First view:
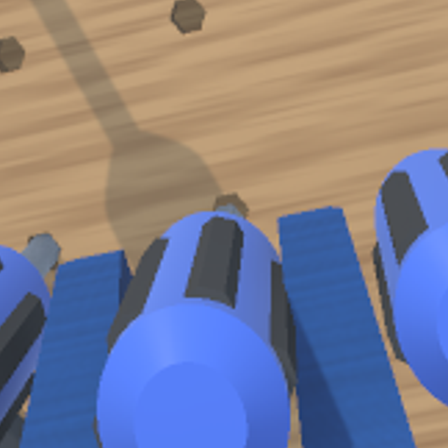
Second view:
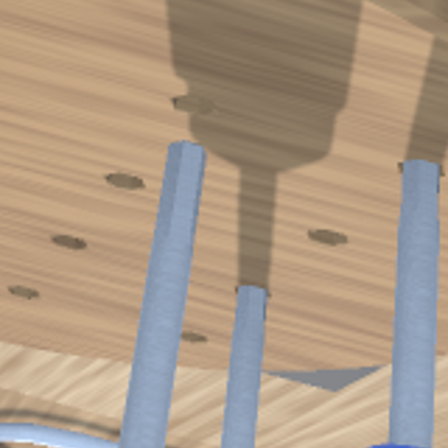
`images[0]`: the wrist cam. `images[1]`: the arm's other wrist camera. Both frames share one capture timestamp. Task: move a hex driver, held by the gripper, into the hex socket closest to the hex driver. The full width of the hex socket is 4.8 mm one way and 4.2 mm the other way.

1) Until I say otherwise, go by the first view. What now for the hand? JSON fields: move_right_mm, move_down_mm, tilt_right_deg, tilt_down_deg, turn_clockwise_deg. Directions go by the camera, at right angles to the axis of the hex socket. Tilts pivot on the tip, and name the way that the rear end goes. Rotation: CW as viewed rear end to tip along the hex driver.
{"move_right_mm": 0.0, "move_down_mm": 0.0, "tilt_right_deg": -1, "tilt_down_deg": 0, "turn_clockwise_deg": 0}
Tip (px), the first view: (227, 220)
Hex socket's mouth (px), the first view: (230, 213)
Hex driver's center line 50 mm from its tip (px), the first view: (208, 328)
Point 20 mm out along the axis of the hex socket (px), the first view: (219, 247)
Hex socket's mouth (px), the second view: (193, 105)
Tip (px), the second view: (188, 147)
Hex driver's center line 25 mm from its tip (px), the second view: (147, 407)
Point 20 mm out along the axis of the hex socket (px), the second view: (168, 303)
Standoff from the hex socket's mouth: 0.45 cm
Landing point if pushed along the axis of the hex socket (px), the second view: (193, 105)
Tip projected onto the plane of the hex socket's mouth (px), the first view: (230, 213)
